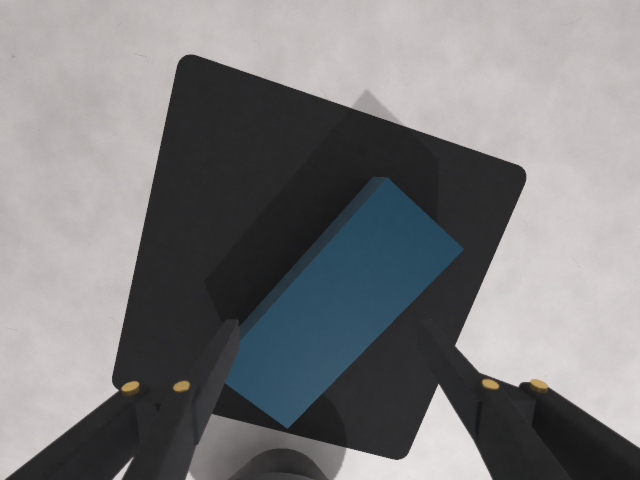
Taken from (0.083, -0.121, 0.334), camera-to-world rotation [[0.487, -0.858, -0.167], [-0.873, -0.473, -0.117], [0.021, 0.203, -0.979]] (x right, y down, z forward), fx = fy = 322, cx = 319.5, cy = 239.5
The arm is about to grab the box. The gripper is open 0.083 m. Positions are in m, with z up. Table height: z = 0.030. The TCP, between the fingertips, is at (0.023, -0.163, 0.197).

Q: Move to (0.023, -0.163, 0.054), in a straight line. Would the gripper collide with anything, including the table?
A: Yes
